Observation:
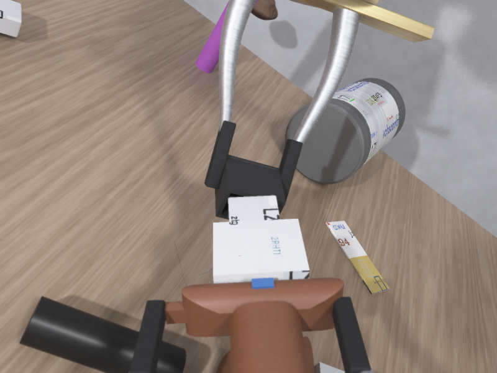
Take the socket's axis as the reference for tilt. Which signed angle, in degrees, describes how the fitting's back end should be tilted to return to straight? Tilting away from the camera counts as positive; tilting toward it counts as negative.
+3°
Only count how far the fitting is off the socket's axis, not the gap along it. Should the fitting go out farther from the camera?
Yes
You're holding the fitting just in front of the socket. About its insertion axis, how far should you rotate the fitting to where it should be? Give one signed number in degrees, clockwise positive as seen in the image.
+21°
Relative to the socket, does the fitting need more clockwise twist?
Yes.
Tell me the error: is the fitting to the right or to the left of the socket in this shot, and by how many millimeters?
To the right, 0.9 millimeters
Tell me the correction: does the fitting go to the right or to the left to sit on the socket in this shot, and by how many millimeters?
To the left, 0.9 millimeters
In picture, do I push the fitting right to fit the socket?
No
